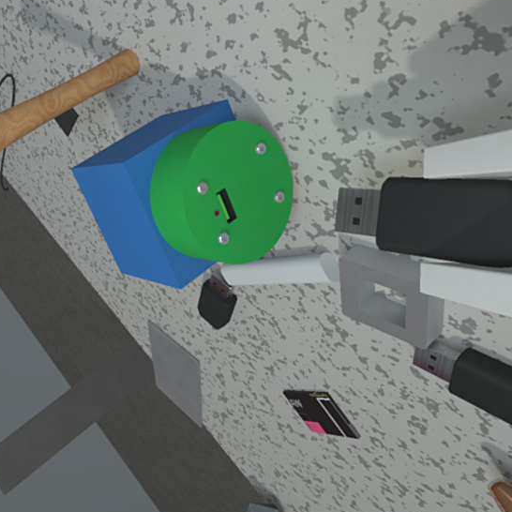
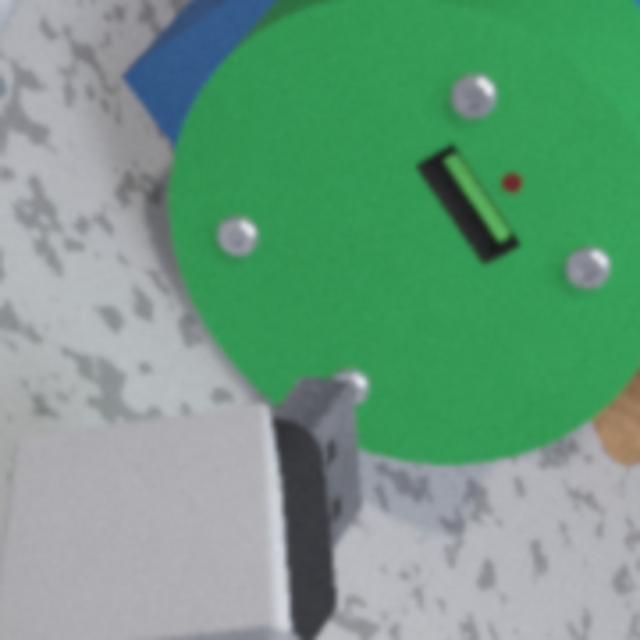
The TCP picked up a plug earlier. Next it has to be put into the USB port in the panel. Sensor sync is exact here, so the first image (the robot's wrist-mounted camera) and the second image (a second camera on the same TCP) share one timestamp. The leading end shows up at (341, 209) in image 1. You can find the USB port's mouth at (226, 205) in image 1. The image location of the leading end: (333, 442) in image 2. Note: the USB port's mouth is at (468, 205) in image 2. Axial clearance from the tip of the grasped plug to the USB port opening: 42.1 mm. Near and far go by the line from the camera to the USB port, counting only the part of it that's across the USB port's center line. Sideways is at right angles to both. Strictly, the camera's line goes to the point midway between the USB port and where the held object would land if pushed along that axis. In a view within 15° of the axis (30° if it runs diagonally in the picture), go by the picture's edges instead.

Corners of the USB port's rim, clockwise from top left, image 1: (215, 193), (224, 187), (237, 217), (228, 224)
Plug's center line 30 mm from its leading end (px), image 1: (478, 221)
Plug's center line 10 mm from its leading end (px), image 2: (287, 504)
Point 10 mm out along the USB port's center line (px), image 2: (439, 255)
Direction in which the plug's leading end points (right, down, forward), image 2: [0.41, -0.57, 0.71]
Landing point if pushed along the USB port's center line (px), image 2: (469, 205)
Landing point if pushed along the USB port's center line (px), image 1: (226, 206)

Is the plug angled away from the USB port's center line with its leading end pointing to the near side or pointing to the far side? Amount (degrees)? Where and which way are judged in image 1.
Near side, 2°

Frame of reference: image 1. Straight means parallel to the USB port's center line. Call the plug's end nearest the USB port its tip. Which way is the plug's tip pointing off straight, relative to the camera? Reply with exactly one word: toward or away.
toward

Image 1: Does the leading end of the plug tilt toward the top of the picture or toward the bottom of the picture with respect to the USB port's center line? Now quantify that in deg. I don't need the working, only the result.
Up, 3°

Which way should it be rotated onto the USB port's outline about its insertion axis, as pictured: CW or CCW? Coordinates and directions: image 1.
CCW

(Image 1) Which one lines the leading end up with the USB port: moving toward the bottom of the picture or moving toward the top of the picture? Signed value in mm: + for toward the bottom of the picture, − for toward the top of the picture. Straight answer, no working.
0

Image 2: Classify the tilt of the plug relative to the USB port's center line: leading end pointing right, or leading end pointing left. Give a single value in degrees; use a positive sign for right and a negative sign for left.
4

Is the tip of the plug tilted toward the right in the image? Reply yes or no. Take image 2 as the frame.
yes
